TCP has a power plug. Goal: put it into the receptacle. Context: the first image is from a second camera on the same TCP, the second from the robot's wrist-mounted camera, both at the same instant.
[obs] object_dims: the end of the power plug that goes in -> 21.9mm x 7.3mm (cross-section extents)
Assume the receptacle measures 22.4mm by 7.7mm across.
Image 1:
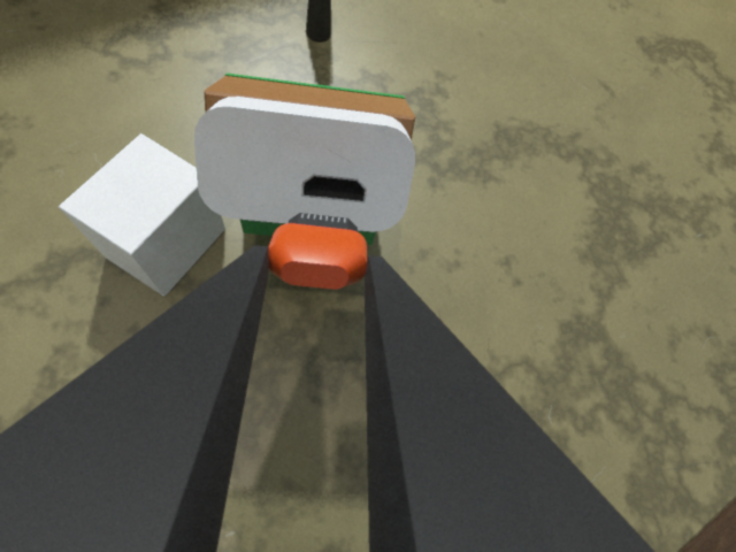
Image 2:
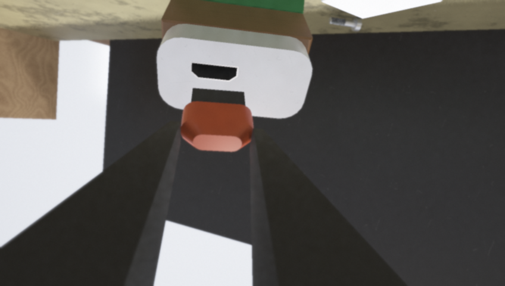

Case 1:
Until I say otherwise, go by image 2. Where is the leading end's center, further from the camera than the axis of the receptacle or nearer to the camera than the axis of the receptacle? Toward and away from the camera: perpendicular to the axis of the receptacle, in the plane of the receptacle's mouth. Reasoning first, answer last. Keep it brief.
Image 2: leading end at [218, 96], receptacle at [214, 72]
Image 1: leading end at [323, 225], receptacle at [334, 188]
Let g be the gap along the axis, d the offset away from image 2's camera, and s the offset to the right in image 2
s ≈ 3.0 mm
In image 2 it looks 10.1 mm out along the axis: 0.48 g + 0.87 d - 0.02 s = 10.1
In image 1 it looks 11.8 mm out along the axis: 0.35 g - 0.93 d - 0.08 s = 11.8
Solving: g = 26.5 mm, d = -3.0 mm
So: nearer
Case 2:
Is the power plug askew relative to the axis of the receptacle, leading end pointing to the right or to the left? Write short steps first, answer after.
Leading end at [218, 96]
30 mm back along its center line: [217, 141]
If it were straight, that would be at [214, 141]
The difference has a component of 3.5 px to the right
At about 2.76 px/mm, that's 3.5 / 2.76 = 1.3 mm
Its back end leans asin(1.3 / 30) = 2° that way, so its leading end points to the left
So: left
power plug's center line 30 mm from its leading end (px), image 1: [315, 273]
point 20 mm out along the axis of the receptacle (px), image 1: [333, 210]
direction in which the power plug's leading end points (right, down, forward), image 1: [-0.01, -0.52, 0.85]
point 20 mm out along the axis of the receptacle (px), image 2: [211, 93]
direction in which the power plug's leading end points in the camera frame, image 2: [-0.07, -0.66, 0.75]
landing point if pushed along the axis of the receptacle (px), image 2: [220, 67]
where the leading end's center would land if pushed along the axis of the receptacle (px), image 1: [325, 194]
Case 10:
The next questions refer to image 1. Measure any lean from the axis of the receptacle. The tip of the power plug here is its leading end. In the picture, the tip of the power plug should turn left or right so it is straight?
left
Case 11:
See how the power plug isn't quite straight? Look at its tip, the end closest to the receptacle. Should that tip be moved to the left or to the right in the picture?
Left
